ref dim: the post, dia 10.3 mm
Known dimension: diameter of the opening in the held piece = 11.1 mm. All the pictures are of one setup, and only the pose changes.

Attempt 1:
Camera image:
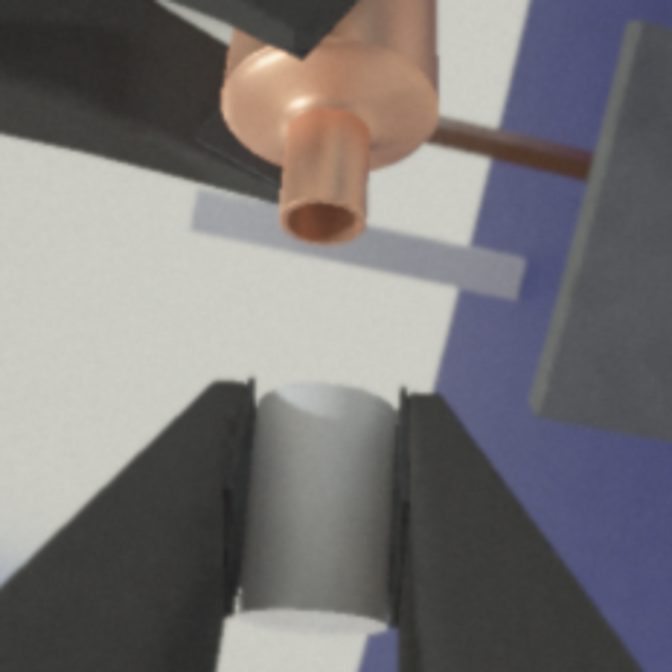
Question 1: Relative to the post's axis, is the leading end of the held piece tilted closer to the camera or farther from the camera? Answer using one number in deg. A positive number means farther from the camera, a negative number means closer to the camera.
-2
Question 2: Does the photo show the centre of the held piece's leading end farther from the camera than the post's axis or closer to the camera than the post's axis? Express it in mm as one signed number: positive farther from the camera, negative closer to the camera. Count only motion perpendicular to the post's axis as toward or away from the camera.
-1.8
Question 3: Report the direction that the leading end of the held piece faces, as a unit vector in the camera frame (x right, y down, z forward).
[0.05, -0.88, 0.47]

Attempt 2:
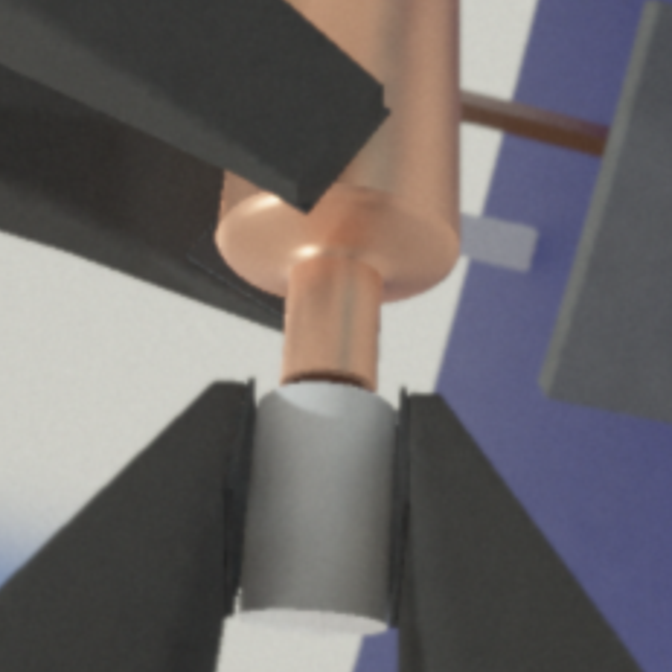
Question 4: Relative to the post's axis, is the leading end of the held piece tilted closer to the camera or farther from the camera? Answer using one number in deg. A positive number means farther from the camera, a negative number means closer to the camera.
0
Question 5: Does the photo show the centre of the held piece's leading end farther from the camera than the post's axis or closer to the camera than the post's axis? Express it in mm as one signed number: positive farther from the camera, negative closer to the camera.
0.0
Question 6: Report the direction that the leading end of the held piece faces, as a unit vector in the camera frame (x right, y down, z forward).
[0.05, -0.88, 0.47]

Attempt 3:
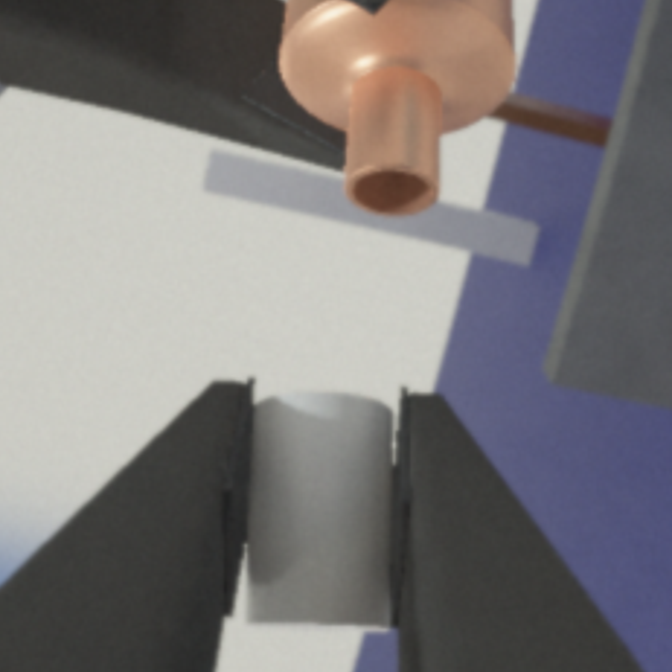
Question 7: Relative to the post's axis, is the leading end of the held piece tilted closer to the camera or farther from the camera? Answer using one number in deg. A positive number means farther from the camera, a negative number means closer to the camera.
-6
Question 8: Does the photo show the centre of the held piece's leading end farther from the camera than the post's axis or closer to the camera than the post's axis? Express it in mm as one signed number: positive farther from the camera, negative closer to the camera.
7.8
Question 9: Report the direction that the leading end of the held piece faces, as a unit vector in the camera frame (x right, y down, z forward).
[0.02, -0.93, 0.37]

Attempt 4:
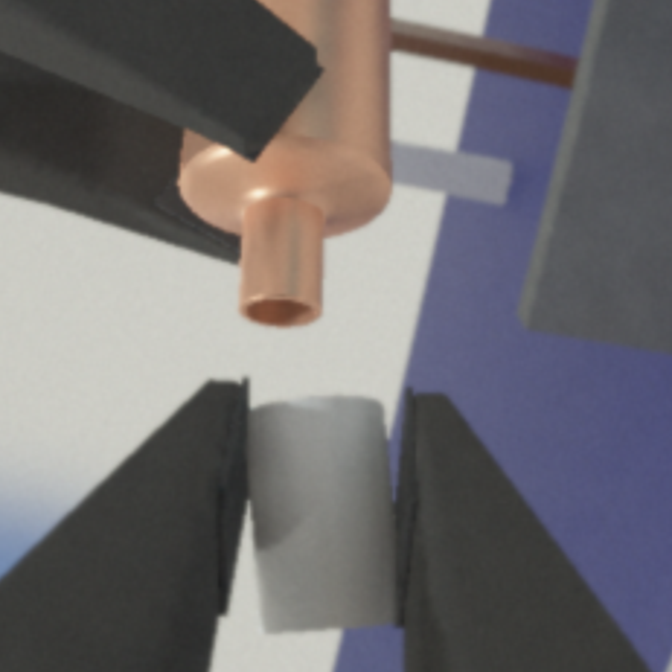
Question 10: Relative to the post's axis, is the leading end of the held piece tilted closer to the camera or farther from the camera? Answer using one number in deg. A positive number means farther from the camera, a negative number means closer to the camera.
-7
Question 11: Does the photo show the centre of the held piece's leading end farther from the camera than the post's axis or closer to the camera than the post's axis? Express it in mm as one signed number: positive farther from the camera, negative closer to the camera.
-13.6
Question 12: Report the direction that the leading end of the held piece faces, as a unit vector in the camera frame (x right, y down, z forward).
[-0.09, -0.95, 0.30]
